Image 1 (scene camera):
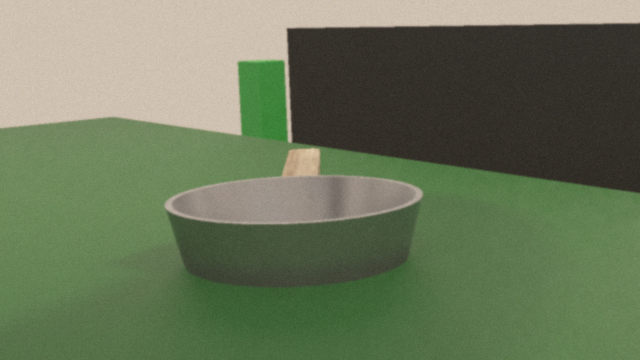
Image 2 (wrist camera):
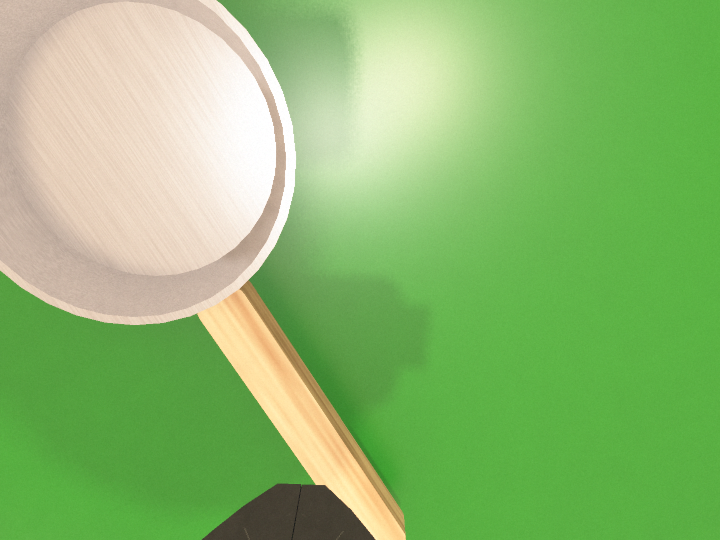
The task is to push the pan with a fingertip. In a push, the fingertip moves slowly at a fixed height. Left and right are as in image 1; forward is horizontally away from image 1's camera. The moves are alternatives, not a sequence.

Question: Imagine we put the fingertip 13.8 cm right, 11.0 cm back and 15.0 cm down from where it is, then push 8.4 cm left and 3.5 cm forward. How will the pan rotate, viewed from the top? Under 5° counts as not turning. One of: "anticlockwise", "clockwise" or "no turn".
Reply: no turn

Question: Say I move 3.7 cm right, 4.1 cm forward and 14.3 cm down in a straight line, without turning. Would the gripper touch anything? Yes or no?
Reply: Yes

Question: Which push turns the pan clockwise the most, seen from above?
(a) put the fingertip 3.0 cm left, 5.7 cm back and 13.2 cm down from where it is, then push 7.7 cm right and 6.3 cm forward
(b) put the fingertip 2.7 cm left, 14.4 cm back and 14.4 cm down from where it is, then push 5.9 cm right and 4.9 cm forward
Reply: (a)

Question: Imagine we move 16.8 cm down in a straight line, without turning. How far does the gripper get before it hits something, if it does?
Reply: About 15.5 cm

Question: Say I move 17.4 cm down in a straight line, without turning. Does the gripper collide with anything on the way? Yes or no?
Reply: Yes
